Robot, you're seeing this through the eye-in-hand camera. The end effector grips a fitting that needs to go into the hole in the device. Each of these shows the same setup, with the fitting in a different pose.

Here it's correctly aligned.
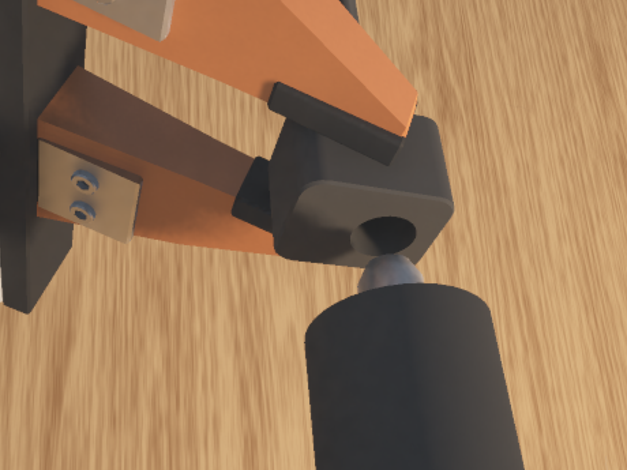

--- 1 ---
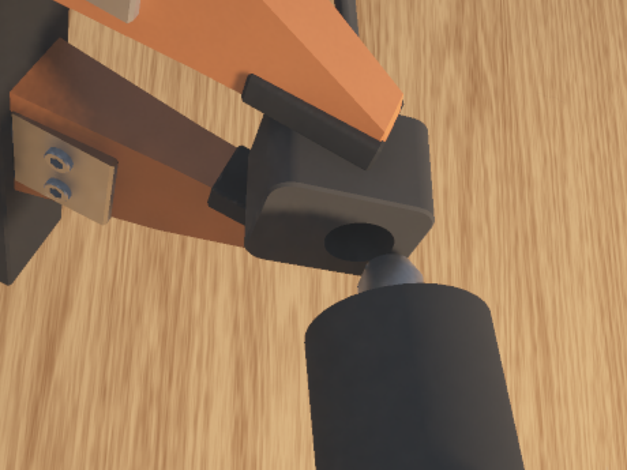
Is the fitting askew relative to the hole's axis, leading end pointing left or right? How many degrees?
5° left

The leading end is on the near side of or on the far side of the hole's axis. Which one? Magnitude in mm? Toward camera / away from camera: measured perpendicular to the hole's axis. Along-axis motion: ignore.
4.7 mm to the far side

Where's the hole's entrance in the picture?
[359, 243]

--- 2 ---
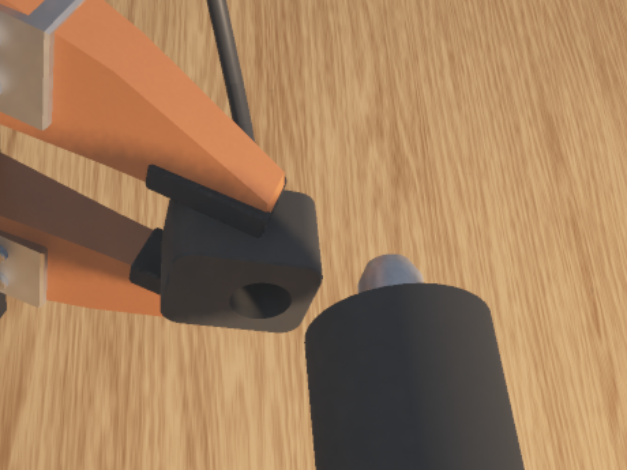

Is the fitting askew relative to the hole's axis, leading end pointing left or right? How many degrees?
0°

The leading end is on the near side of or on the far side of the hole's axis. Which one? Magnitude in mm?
12.7 mm to the near side

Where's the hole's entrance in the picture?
[260, 301]

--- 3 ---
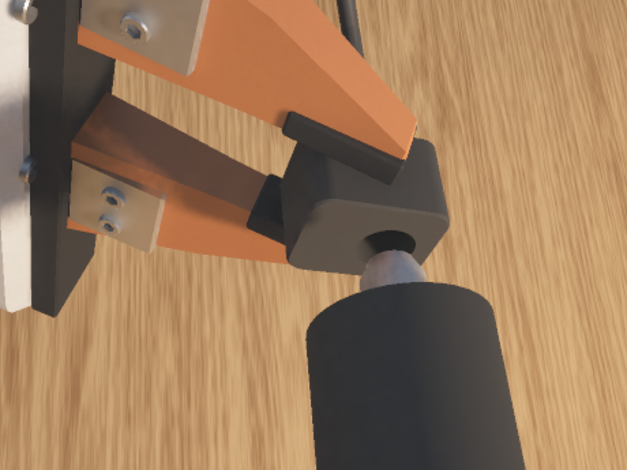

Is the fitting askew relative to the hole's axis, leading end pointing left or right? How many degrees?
1° right

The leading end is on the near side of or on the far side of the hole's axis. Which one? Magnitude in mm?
11.9 mm to the near side

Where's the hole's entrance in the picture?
[385, 248]

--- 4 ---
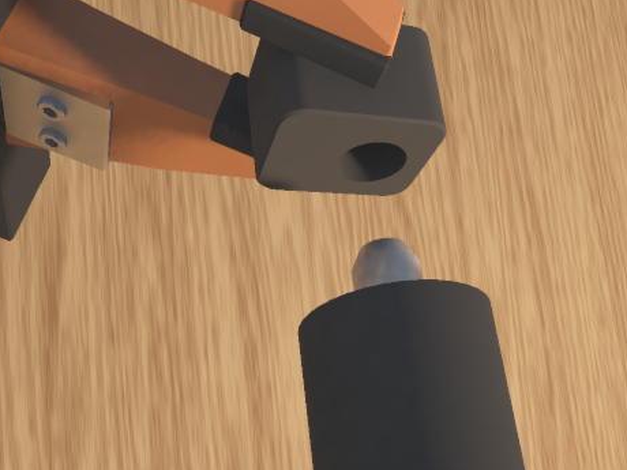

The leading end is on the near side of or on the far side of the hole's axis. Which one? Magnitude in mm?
3.6 mm to the far side

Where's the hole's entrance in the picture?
[371, 162]

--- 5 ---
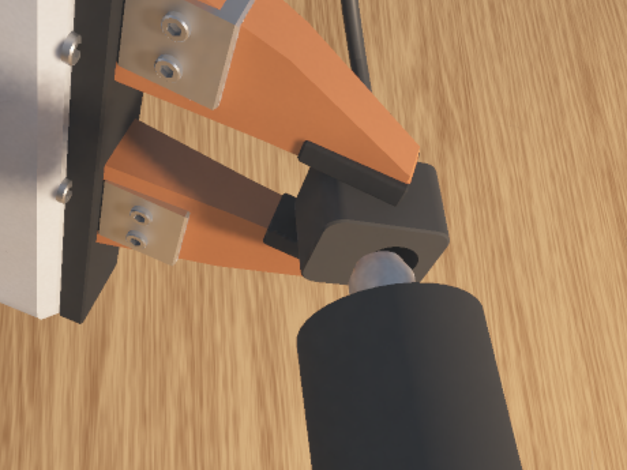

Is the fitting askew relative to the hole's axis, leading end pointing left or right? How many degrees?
2° left

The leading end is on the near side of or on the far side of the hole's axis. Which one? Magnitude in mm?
23.9 mm to the near side

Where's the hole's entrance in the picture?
[391, 262]

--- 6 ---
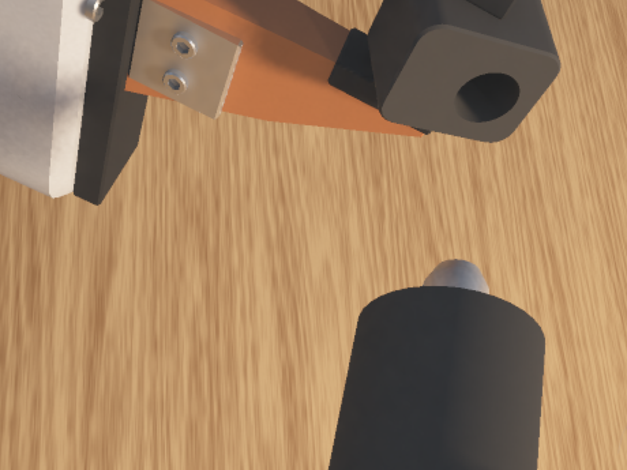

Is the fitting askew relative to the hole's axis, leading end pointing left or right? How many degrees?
15° right

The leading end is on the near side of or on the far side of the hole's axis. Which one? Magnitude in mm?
6.5 mm to the far side

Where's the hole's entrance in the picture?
[486, 98]

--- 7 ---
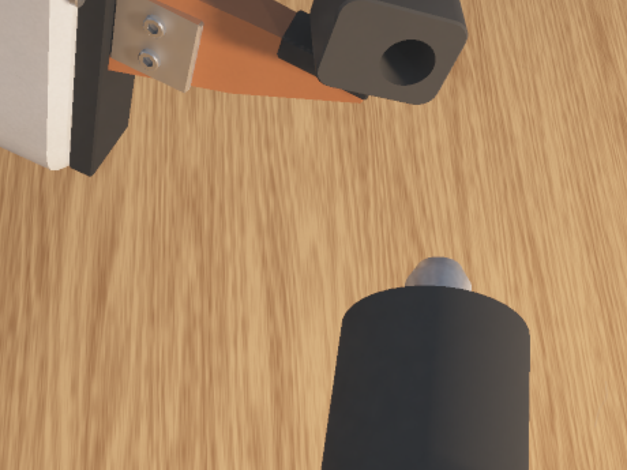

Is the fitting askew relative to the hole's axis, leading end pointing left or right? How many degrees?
12° right

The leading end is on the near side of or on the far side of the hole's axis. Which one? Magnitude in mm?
2.0 mm to the near side

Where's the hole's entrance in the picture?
[407, 63]
